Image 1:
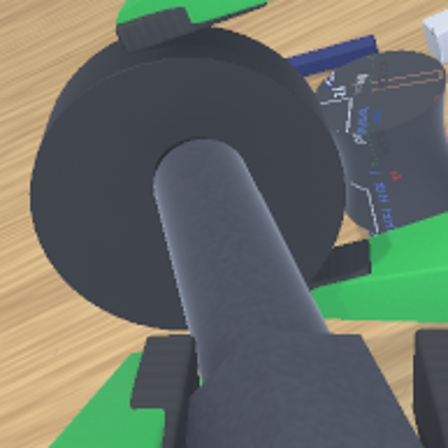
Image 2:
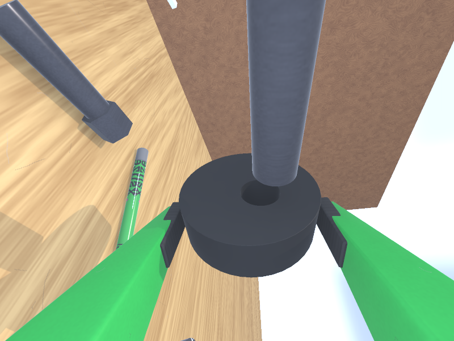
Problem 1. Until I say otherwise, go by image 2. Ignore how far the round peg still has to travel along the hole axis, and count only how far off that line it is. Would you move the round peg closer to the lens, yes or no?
No
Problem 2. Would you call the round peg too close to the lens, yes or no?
Yes
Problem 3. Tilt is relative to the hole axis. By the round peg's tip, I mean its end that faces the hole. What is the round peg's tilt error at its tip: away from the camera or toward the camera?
The tip is off by 8.5° away from the camera.
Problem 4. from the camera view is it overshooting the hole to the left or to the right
to the right
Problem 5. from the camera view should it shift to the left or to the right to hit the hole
to the left
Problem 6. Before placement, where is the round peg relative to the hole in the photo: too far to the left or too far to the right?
It's too far to the right.
